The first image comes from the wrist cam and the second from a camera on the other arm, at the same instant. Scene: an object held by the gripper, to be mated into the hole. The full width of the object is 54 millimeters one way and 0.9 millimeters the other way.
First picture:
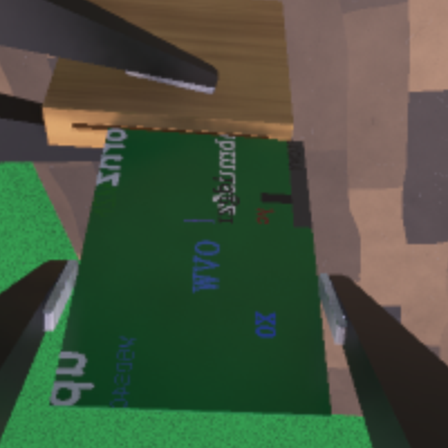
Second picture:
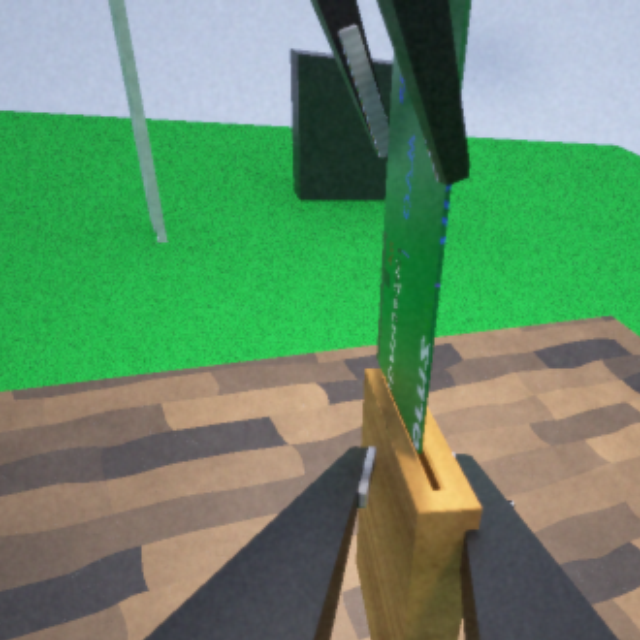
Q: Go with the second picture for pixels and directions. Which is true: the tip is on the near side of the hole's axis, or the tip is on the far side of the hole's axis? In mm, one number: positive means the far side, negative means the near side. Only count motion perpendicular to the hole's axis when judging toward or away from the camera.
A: 9.3
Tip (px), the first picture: [206, 135]

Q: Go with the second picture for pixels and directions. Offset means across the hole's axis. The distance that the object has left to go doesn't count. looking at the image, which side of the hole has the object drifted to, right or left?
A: left
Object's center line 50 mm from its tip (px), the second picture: [413, 170]
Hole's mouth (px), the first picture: [171, 133]
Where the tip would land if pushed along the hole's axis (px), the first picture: [206, 131]

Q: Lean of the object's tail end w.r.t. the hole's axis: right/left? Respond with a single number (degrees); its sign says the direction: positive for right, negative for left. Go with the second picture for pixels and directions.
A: 0
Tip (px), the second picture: [395, 398]

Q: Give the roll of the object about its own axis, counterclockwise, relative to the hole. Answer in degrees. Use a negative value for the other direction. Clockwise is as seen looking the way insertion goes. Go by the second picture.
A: 0
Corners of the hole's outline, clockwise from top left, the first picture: [73, 124], [267, 137], [266, 142], [73, 129]
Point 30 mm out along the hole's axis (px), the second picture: [420, 293]
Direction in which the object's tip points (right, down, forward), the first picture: [-0.01, -0.77, 0.64]
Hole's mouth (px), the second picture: [408, 423]
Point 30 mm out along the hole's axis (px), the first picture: [163, 207]
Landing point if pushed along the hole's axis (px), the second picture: [395, 404]
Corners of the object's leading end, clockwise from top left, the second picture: [377, 360], [380, 360], [420, 450], [416, 451]
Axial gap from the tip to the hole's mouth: 1.6 mm

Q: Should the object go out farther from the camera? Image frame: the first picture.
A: Yes

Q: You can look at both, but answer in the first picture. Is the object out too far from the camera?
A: No
